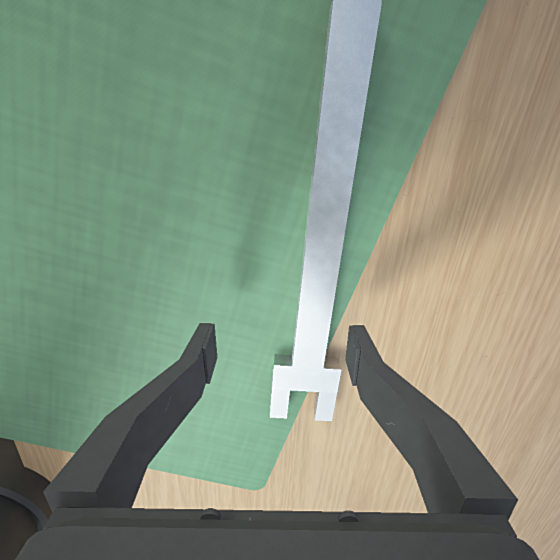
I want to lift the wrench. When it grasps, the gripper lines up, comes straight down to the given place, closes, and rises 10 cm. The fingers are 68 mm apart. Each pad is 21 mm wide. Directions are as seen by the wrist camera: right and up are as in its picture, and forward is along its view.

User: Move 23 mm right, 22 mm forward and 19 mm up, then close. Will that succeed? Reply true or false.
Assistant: true
